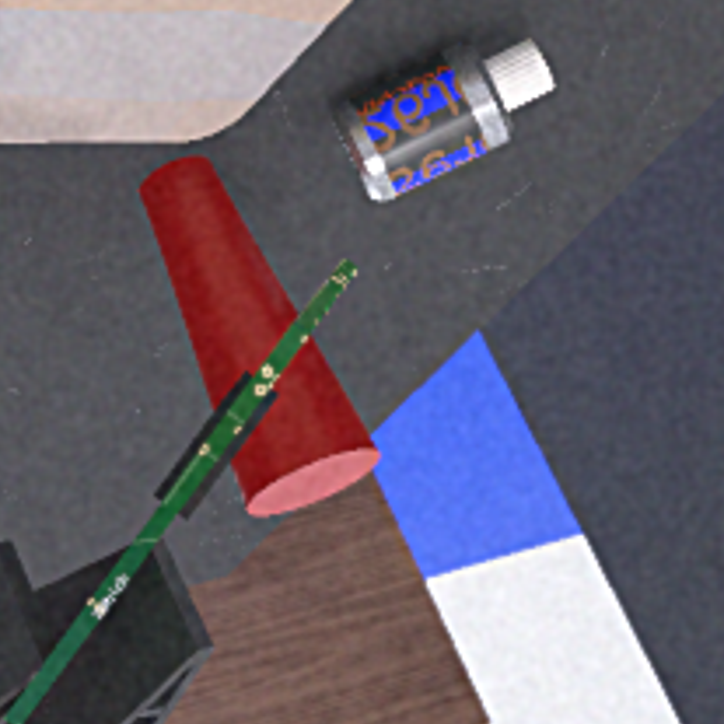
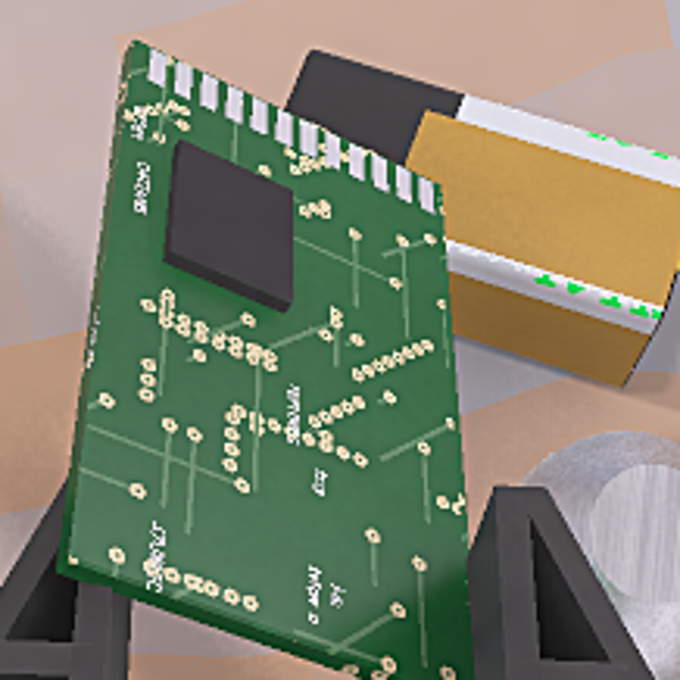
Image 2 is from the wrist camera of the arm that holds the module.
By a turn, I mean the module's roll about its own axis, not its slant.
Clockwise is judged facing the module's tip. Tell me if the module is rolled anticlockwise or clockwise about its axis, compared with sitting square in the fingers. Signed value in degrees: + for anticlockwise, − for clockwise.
28
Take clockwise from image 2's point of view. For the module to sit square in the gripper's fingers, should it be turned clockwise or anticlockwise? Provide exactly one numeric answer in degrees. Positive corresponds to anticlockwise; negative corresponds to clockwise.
28
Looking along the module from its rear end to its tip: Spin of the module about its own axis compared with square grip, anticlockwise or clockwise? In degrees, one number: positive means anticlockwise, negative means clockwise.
-28
